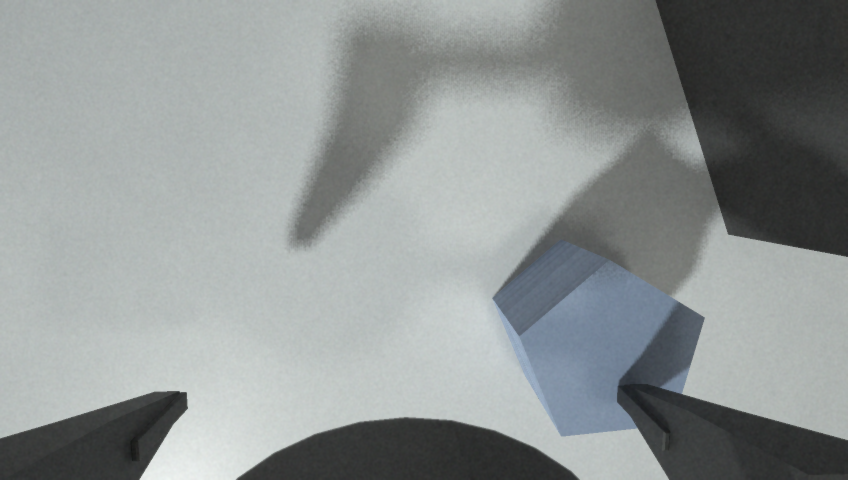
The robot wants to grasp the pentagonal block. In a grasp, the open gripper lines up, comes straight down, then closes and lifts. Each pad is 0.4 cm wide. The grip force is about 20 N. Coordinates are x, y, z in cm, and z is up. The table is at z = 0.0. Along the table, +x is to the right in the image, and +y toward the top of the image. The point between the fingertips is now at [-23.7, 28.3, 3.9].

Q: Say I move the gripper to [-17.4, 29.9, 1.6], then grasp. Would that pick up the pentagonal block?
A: Yes.

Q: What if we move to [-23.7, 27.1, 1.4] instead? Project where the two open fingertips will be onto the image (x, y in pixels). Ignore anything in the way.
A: [227, 400] and [579, 394]

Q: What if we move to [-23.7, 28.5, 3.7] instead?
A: [191, 386] and [613, 380]

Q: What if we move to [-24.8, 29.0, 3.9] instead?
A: [137, 370] and [572, 365]

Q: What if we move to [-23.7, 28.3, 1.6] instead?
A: [222, 364] and [583, 359]
